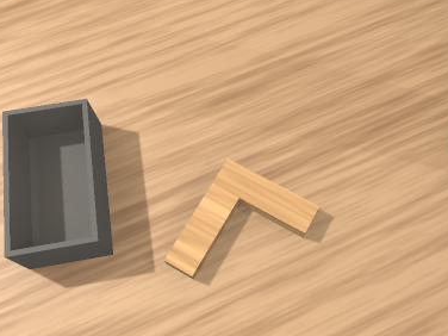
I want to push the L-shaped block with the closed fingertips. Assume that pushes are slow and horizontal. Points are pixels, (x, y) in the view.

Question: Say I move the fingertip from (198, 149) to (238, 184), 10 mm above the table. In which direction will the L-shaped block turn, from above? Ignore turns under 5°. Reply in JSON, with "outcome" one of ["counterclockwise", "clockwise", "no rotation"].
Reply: {"outcome": "clockwise"}
